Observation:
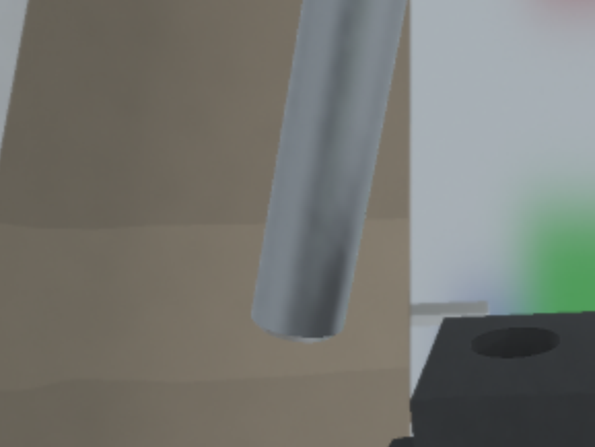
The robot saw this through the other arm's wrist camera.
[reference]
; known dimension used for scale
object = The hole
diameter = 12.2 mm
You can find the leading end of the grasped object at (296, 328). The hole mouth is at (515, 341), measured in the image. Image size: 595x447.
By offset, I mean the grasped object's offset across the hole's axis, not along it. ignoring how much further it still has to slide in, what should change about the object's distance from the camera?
make it closer

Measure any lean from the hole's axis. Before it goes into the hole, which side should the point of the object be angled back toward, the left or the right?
It should be angled back toward the right.

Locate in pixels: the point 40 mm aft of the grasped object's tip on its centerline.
(349, 33)

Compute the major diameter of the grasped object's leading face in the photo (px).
74 px

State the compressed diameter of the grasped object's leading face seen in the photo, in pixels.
25 px

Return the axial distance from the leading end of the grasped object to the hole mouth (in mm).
2 mm

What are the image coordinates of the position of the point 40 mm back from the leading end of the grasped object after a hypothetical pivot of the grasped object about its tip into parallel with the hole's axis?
(256, 21)
